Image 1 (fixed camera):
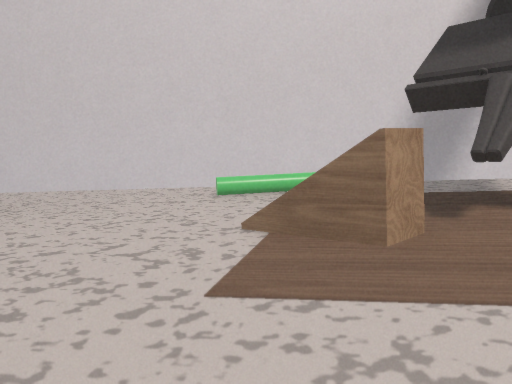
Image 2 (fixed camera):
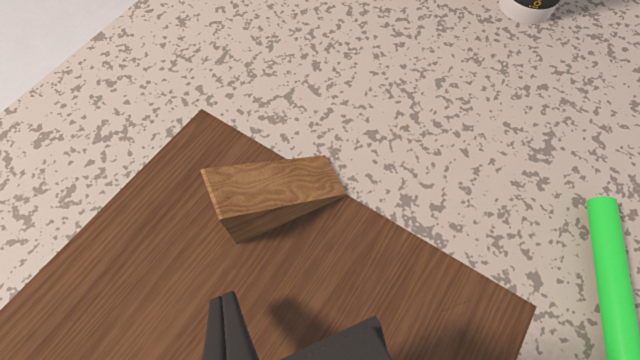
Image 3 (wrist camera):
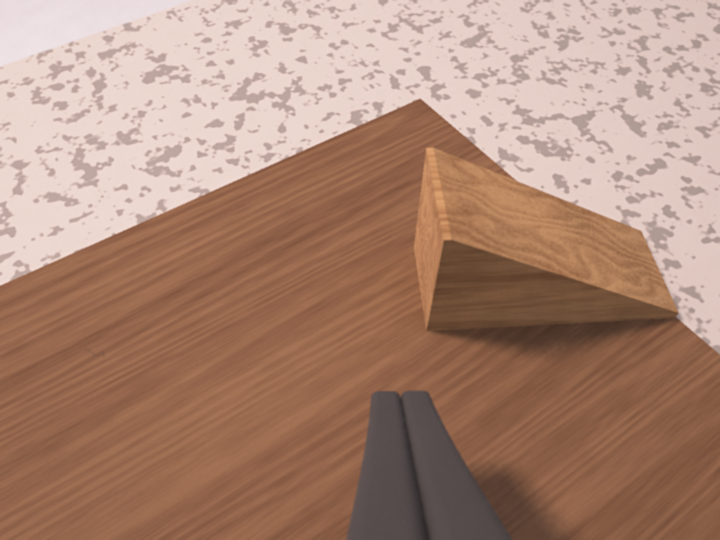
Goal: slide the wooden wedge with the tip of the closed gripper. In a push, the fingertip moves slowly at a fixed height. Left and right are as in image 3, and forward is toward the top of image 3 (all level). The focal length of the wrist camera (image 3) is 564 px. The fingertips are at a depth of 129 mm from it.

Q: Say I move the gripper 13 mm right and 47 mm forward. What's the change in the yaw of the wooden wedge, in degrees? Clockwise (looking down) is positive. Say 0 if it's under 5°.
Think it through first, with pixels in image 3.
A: The push goes from (400, 403) to (439, 243).
In image 3, it goes mostly up.
The center of mass is at (514, 254). Projected to the push's height, it's at (526, 221).
The push's line passes left of the center of mass.
Pushing up, left of the center of mass, turns it clockwise.
Answer: 13
